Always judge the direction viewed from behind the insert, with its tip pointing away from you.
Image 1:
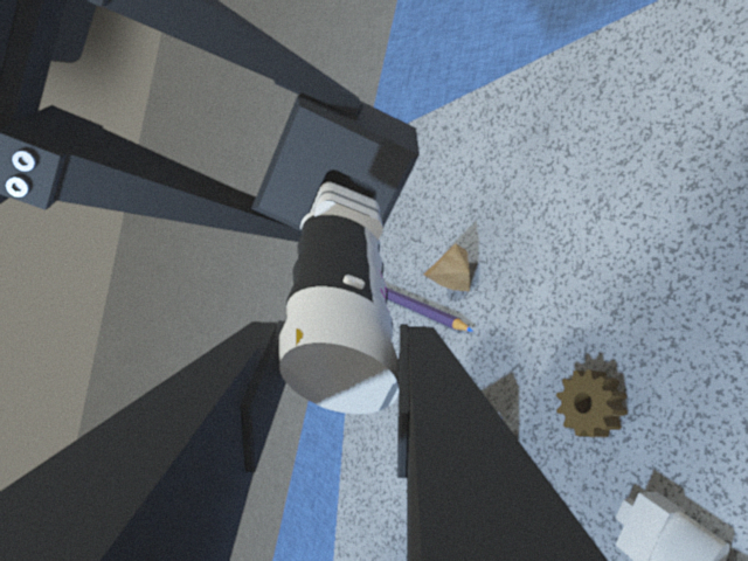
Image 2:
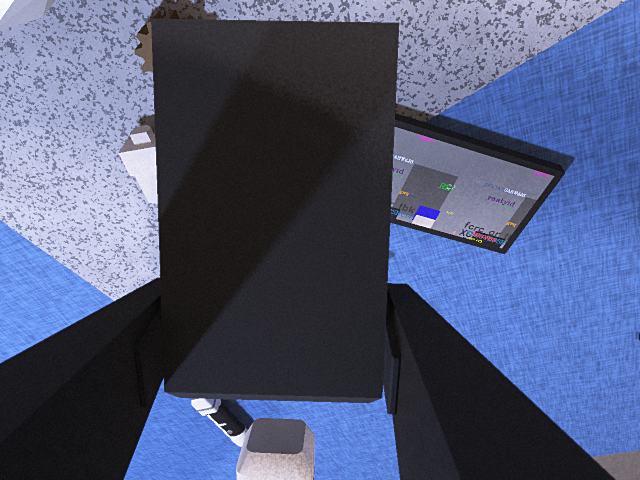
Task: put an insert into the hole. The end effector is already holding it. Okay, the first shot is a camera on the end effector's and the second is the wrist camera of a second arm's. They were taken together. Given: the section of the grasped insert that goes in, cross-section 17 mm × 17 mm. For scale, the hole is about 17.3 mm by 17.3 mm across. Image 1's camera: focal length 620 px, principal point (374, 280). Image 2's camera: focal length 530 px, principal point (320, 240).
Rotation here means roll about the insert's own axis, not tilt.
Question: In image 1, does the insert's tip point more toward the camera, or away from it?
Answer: away
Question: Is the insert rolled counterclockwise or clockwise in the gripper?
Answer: clockwise
